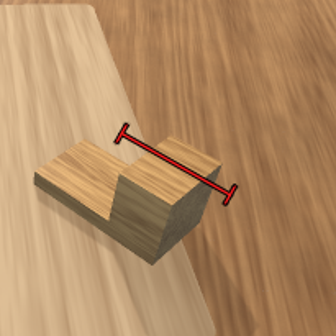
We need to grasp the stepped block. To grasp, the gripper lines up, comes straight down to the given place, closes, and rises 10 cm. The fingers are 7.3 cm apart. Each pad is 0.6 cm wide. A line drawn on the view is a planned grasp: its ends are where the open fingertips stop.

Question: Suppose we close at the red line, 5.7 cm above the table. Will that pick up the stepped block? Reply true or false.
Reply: false
